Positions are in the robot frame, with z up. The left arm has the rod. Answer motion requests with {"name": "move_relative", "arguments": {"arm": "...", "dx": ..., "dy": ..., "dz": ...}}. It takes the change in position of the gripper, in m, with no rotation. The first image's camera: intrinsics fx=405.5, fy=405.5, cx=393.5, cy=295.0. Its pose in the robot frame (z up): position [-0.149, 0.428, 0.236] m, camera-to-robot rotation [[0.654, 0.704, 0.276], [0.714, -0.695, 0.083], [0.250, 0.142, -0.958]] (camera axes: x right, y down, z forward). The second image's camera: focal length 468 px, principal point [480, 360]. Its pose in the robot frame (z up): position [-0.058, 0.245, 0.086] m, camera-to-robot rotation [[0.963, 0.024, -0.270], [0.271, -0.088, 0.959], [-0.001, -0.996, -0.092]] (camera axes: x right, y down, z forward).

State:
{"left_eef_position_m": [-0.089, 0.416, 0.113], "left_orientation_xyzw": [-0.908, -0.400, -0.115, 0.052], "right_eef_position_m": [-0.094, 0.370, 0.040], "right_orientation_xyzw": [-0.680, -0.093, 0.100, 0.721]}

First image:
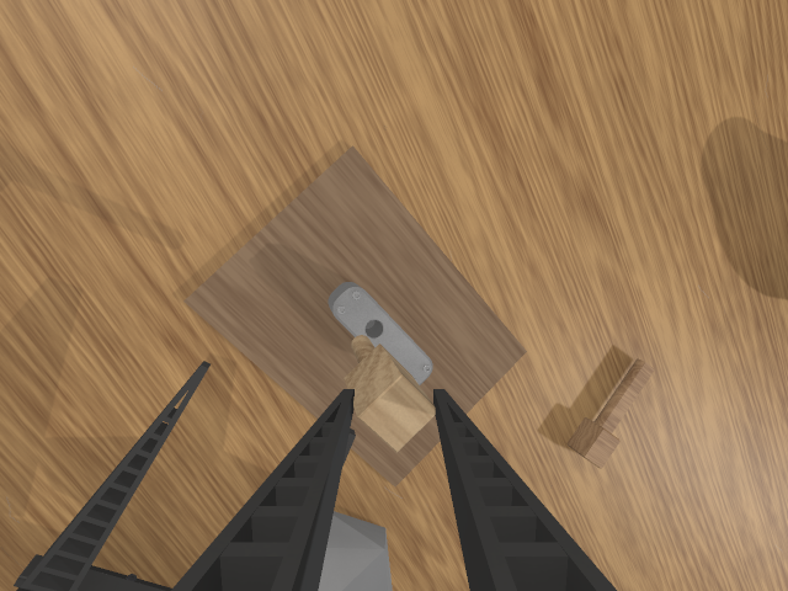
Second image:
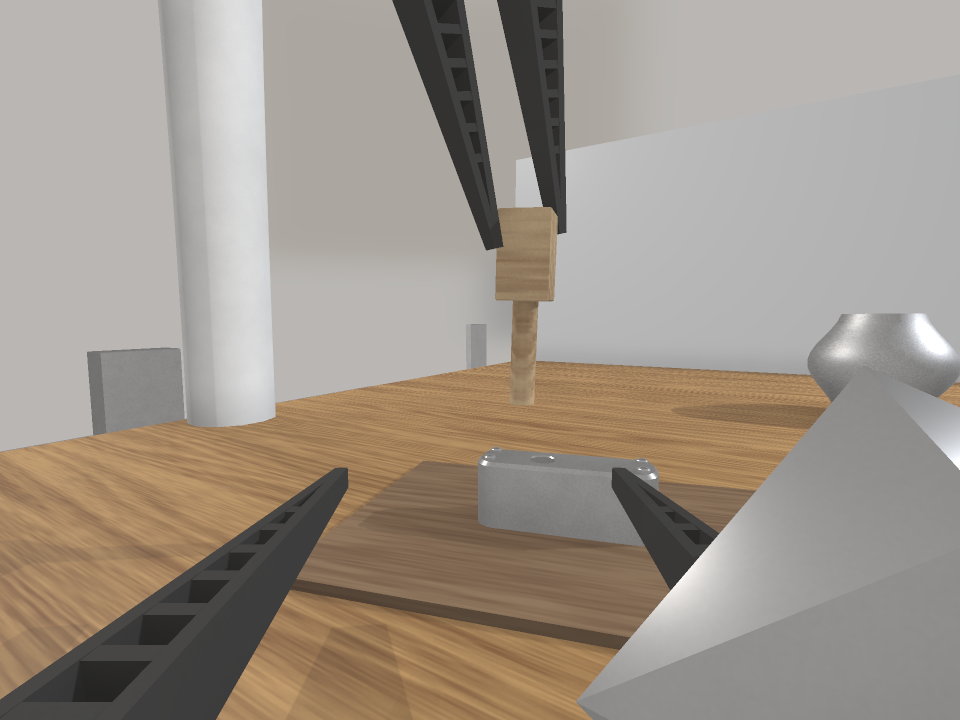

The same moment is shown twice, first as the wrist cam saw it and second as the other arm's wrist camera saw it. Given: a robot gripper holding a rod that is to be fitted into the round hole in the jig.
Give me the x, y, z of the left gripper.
[-0.089, 0.416, 0.113]
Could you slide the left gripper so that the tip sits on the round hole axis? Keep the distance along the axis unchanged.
{"name": "move_relative", "arguments": {"arm": "left", "dx": 0.007, "dy": 0.009, "dz": 0.000}}
